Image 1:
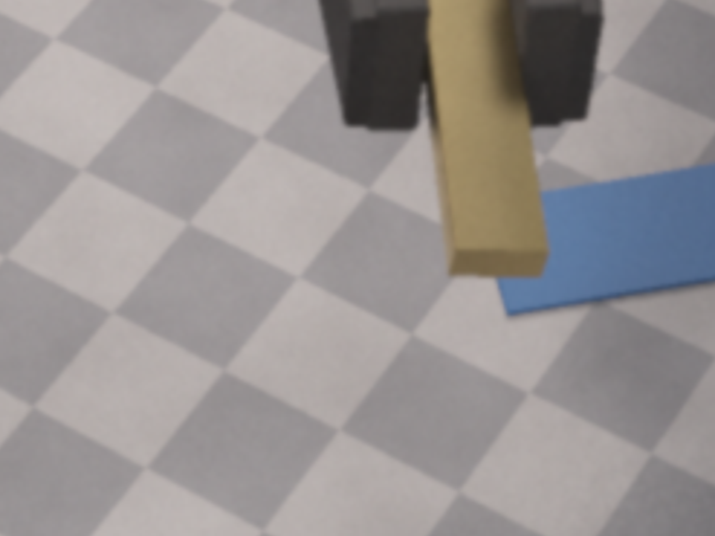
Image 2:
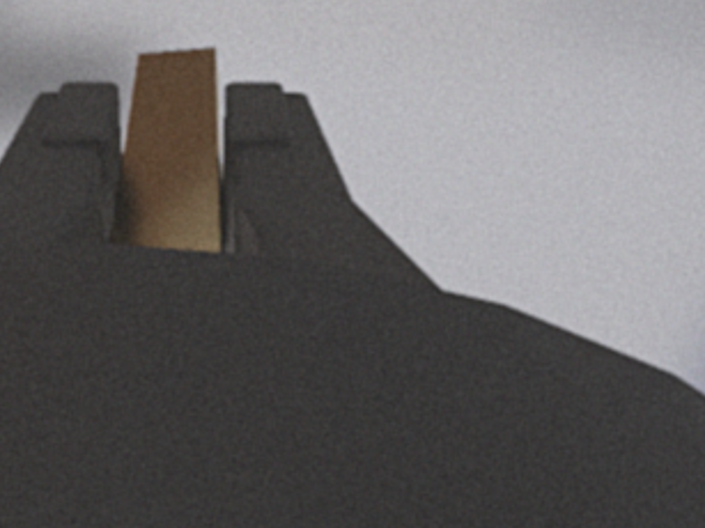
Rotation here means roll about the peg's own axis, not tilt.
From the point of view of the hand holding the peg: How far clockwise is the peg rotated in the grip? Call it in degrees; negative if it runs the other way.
-5
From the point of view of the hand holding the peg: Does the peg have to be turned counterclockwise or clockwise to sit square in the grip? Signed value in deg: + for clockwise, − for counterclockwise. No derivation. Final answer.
+5
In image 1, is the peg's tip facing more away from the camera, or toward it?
Toward
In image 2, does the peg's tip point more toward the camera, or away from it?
Away
